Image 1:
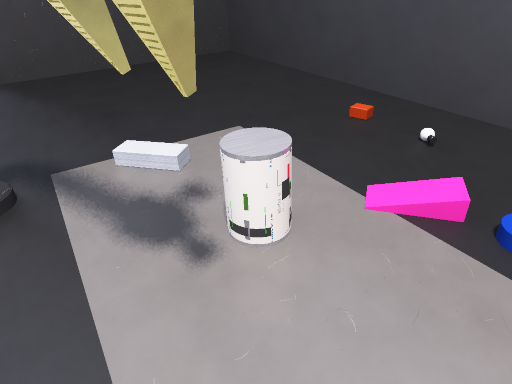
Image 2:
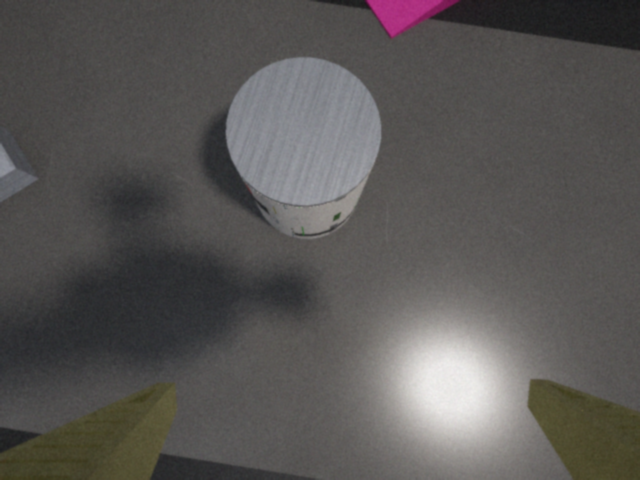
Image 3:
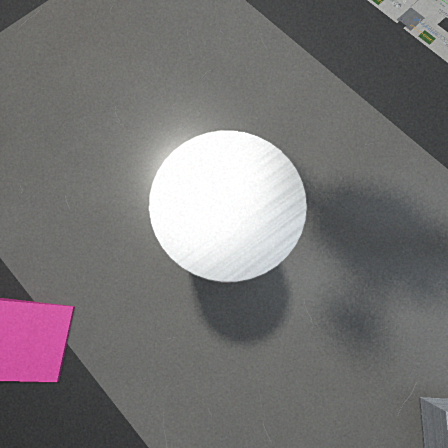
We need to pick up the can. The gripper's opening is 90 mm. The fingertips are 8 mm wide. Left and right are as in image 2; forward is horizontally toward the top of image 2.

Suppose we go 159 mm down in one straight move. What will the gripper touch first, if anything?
Nothing
